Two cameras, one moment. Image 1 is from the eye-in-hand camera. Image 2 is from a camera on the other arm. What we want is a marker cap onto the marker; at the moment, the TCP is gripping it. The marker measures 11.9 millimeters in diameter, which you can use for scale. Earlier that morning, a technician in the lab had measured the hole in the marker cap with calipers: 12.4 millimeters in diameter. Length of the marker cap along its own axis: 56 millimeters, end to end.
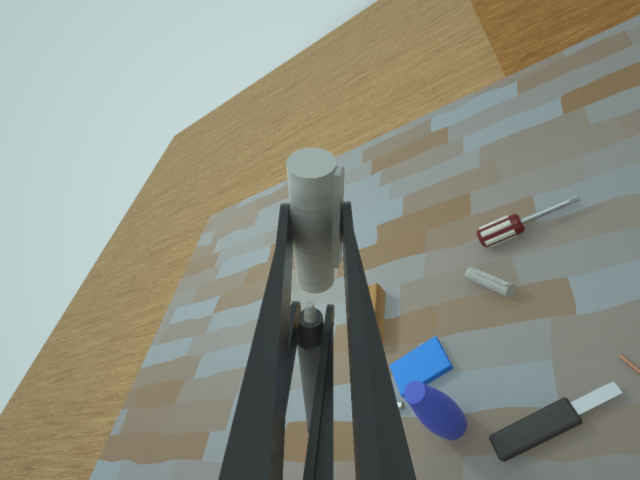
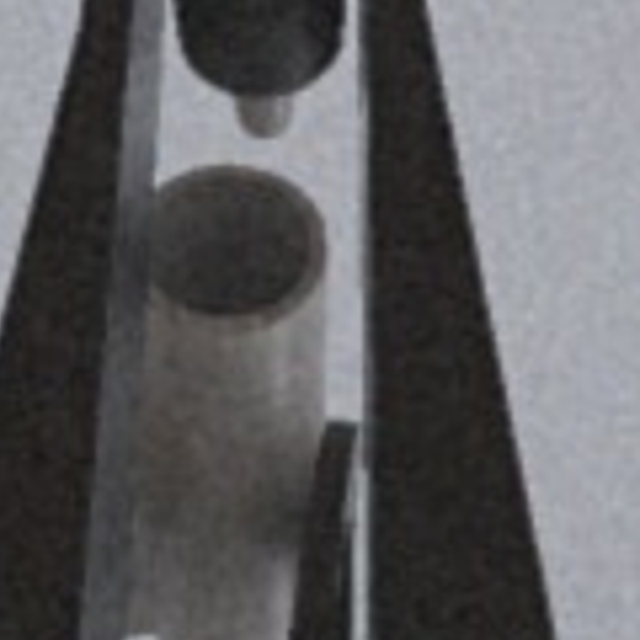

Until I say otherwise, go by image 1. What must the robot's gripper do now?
Swing the marker cap's rear end 3 deg away from the camera, pivoting on its leading end. Move the marker cap 3.2 mm left. Then slide it straight on.
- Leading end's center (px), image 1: [315, 278]
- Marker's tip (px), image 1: [309, 304]
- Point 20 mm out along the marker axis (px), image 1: [306, 272]
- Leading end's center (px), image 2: [227, 244]
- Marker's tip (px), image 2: [265, 117]
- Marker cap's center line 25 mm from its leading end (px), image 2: [230, 425]
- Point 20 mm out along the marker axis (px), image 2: [272, 276]
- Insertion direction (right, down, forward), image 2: [-0.01, -0.64, -0.77]
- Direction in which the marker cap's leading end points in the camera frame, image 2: [0.02, -0.67, -0.74]
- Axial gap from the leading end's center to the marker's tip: 16.3 mm
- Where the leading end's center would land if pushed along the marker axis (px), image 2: [217, 113]
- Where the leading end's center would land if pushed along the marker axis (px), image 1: [317, 303]
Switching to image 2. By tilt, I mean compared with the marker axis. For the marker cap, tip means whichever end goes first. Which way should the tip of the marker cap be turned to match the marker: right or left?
Left
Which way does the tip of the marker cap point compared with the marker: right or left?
Right
